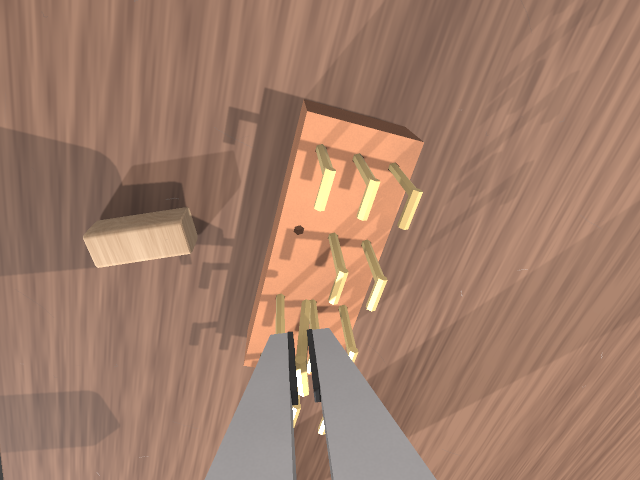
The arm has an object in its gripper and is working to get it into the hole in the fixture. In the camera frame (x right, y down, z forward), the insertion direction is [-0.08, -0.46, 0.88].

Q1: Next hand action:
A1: Tilt the object's rear end 6 degrees to the right and 2 degrees further from the camera, pivoting on its tip. Roll it 19 degrees clockwise, as seen from its rear end. Shift the object 1 mm to the left and 25 mm nearer to the camera. Then slide it straight in.
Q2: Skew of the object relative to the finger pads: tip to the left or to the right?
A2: Right
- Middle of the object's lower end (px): (306, 303)
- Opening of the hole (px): (298, 230)
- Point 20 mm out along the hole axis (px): (300, 250)
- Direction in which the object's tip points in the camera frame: [0.02, -0.43, 0.90]
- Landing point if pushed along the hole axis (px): (303, 274)
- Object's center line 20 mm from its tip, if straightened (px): (308, 331)
